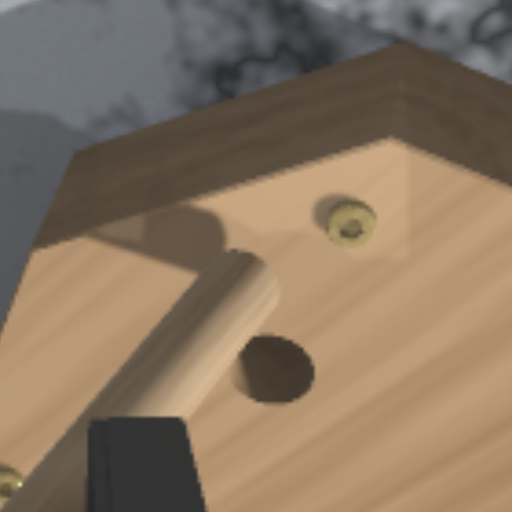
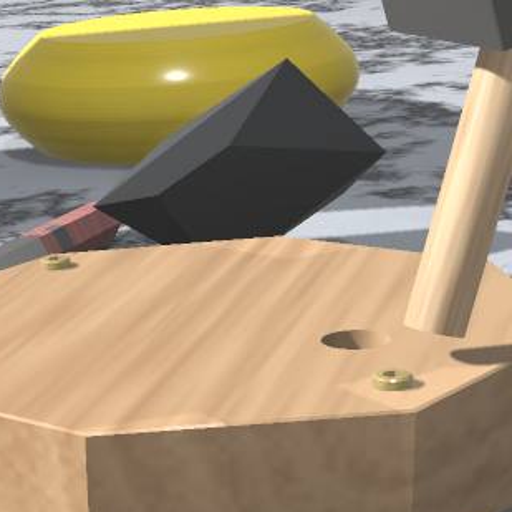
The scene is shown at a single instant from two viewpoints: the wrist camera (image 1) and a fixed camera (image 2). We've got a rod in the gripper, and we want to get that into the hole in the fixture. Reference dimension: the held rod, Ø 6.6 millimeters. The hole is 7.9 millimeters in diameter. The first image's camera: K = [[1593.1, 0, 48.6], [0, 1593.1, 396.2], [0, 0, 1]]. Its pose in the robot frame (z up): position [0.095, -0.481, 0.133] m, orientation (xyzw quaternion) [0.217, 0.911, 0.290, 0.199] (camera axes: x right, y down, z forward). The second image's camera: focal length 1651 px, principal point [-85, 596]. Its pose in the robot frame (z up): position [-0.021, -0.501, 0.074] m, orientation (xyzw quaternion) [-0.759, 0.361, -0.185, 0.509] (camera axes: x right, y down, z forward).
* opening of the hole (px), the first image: [270, 370]
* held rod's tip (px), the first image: [243, 283]
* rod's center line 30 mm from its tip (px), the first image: [70, 496]
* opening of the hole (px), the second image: [355, 339]
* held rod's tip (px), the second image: [433, 330]
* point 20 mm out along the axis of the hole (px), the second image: [360, 164]
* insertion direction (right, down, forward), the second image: [0.09, 0.91, 0.41]
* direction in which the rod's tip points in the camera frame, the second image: [-0.18, 0.93, 0.32]
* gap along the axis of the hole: 3 mm
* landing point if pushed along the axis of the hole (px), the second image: [432, 360]
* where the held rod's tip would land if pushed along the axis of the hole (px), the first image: [249, 261]
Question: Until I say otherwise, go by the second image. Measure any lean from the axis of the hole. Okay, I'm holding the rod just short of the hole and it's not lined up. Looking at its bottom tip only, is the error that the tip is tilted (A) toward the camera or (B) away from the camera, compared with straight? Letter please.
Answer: A
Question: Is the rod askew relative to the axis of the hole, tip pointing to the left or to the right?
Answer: left
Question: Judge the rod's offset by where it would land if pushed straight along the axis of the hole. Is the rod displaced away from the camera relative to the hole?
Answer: No
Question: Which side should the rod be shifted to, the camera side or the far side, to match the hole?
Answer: The far side, 8 mm.
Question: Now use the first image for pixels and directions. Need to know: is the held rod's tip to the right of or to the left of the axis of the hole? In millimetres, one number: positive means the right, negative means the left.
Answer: -4
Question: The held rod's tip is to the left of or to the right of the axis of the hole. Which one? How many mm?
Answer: left, 4 mm
